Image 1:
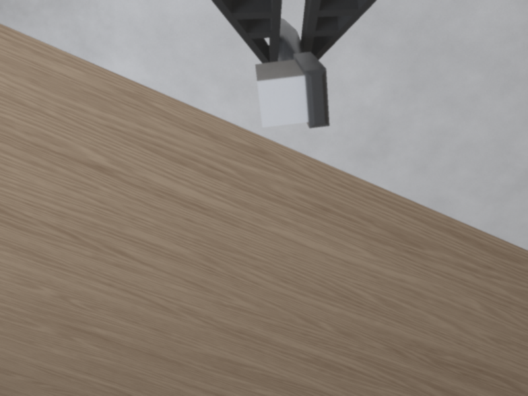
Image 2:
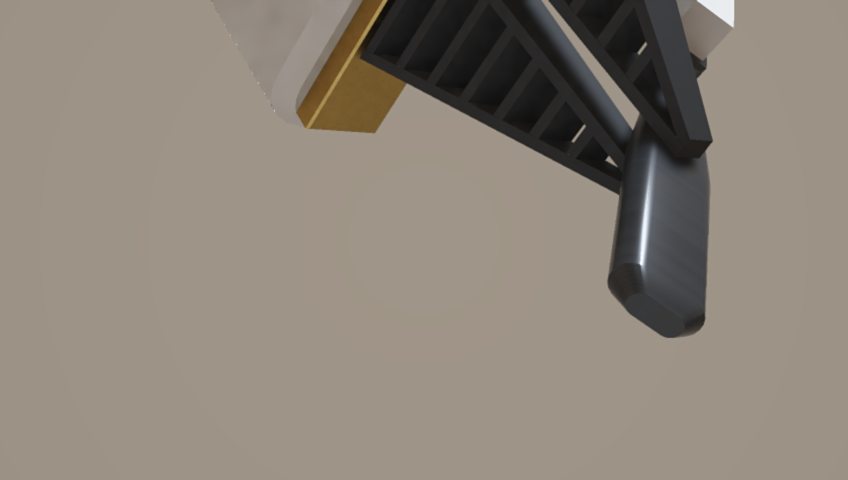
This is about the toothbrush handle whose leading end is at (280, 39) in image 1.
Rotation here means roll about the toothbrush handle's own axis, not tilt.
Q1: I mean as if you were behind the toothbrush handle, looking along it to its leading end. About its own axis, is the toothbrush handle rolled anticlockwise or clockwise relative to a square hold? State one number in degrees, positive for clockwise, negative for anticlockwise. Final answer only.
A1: -4.7
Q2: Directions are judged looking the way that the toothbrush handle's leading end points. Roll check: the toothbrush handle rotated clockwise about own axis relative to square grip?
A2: no
